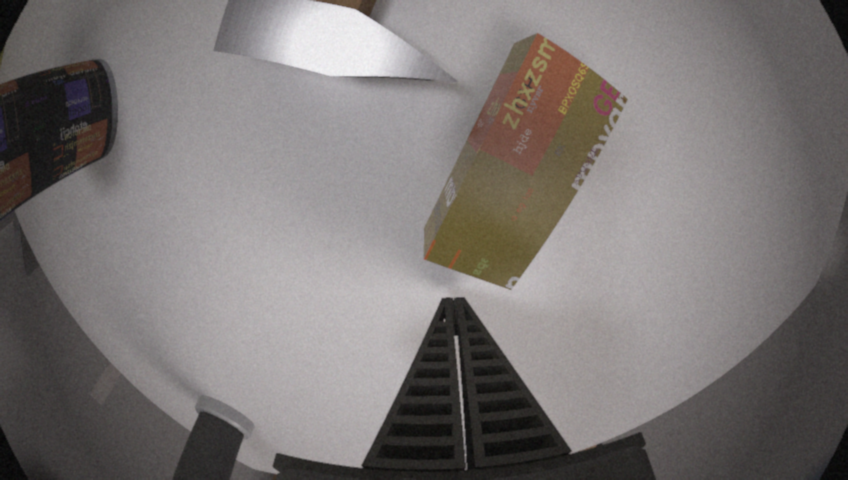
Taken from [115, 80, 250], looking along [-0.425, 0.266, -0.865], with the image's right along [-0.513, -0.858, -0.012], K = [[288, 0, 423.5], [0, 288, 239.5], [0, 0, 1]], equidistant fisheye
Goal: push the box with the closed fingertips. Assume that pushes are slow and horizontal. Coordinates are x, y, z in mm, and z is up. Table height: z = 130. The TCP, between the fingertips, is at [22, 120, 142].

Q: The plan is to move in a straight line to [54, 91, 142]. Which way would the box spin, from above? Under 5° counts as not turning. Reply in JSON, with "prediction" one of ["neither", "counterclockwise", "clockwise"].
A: {"prediction": "neither"}

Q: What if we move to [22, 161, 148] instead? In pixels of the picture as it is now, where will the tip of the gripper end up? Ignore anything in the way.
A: [385, 338]
